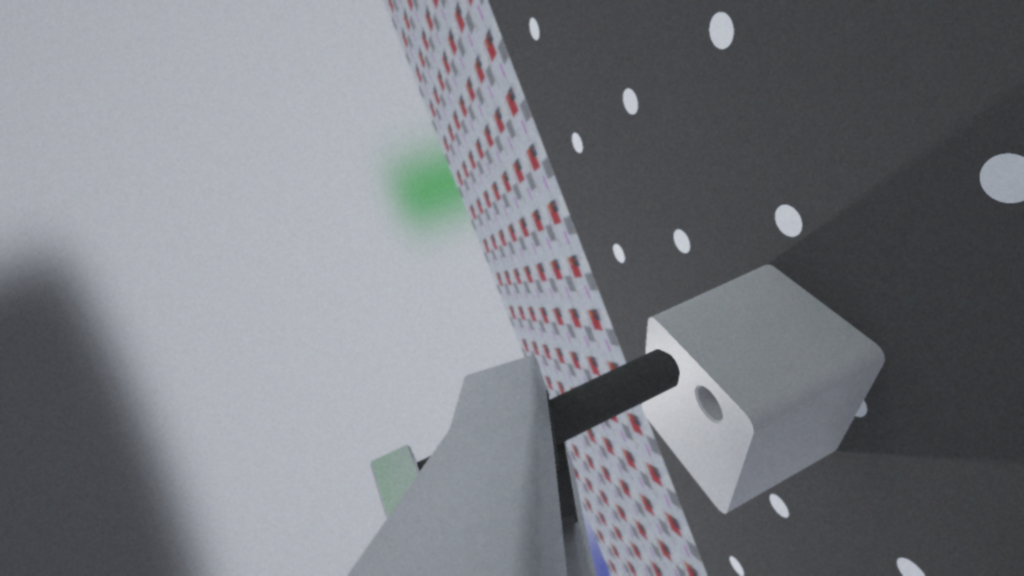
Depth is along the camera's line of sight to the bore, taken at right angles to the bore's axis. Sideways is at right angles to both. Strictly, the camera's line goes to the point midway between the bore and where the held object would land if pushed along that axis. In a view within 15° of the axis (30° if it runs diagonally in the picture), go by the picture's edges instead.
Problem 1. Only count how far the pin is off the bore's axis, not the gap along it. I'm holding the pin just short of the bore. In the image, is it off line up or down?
up
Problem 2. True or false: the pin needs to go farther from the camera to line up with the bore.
True
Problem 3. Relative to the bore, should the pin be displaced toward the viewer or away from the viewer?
Away from the viewer
